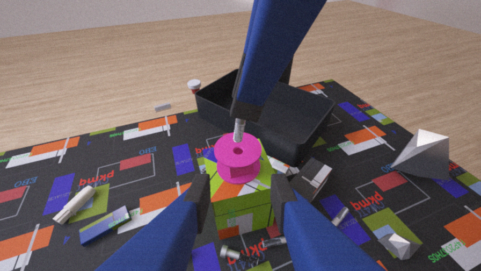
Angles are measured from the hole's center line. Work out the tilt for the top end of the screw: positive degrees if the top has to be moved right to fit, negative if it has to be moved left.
-7°
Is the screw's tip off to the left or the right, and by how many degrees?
The left, 7°
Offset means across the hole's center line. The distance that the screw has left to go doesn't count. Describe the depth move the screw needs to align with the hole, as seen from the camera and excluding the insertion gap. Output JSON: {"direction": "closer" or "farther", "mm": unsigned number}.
{"direction": "farther", "mm": 3.8}
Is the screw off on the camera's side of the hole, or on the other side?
the camera's side
